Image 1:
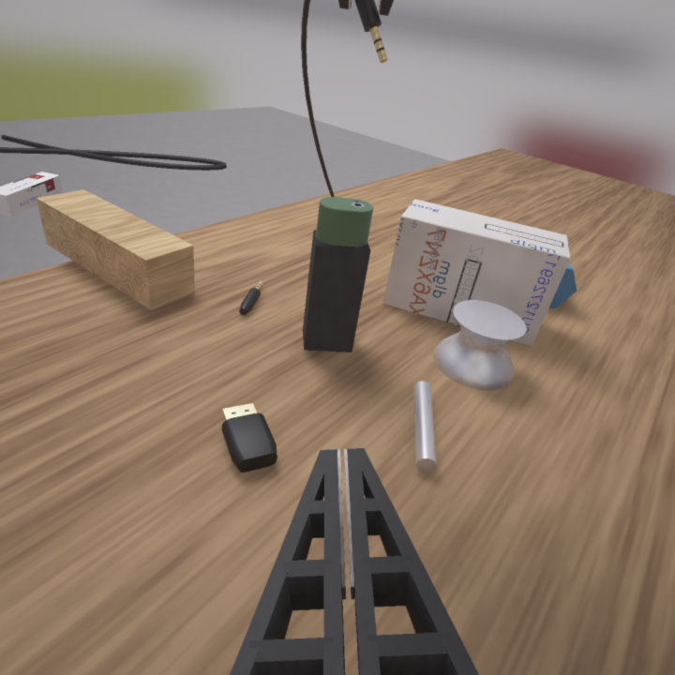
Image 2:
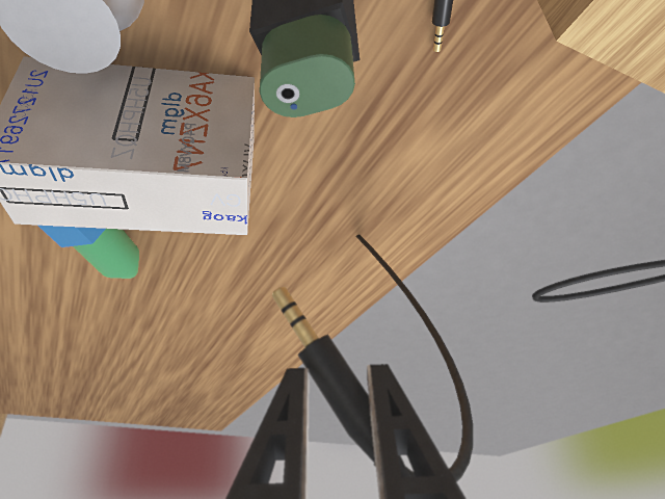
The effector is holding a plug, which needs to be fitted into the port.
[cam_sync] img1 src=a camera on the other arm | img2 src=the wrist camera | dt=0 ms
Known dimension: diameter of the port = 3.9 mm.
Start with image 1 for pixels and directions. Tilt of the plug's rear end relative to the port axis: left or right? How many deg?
30° left
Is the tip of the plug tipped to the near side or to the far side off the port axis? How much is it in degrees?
18° to the near side
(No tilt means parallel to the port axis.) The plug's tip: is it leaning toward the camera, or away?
toward
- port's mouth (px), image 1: (357, 205)
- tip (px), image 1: (384, 61)
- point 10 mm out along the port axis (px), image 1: (361, 185)
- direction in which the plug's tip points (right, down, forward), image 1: [0.36, 0.90, 0.23]
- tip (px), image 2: (277, 290)
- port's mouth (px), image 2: (287, 93)
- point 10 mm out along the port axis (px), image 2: (287, 118)
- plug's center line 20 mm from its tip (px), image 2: (329, 369)
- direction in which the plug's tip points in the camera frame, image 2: [-0.55, -0.79, 0.26]
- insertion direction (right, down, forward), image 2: [-0.04, -0.83, 0.55]
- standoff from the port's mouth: 63.0 mm
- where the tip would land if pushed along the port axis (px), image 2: (282, 94)
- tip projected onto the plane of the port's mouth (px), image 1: (360, 205)
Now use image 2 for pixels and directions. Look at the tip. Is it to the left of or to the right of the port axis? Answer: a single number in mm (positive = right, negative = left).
-1.4
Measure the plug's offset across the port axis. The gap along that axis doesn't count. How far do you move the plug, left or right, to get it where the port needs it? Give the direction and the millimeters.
1.4 mm right
